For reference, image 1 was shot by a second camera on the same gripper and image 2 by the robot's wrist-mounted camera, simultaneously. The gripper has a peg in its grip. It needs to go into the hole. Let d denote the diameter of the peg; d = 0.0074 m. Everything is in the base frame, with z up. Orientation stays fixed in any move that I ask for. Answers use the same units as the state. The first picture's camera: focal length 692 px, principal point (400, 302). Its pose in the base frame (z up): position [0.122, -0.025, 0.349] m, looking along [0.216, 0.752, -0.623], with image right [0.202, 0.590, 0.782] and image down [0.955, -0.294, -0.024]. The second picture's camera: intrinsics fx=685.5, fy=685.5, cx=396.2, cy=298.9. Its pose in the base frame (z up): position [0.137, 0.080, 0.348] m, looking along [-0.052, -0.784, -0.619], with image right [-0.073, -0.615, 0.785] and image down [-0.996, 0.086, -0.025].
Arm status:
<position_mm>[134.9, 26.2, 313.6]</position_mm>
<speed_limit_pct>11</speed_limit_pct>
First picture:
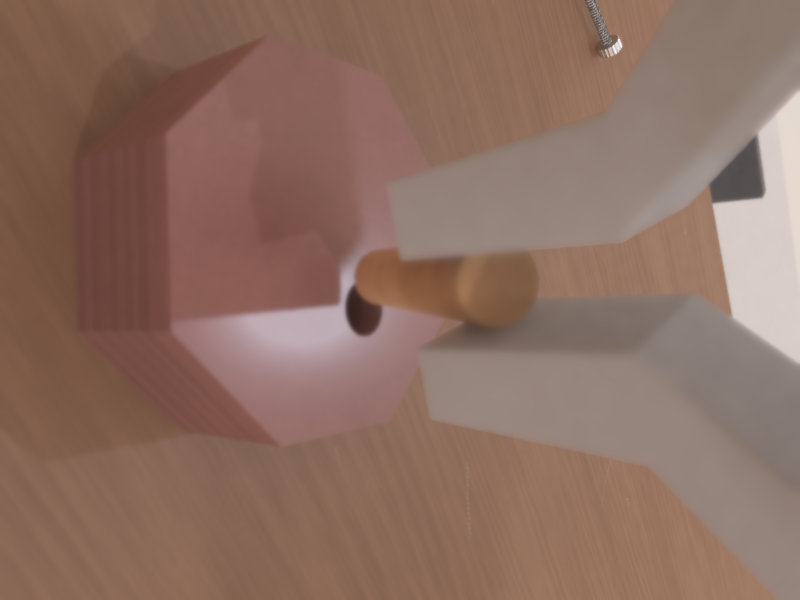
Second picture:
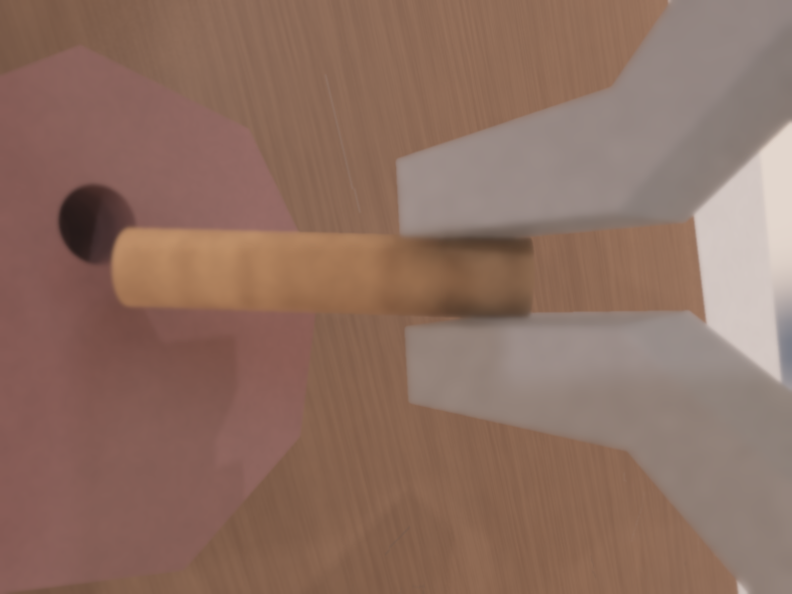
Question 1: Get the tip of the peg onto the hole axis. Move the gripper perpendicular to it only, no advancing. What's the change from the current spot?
[4.4, 0.3, 0.0]
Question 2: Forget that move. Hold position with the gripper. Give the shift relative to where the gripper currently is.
[0.0, 0.0, 0.0]
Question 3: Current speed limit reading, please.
11%
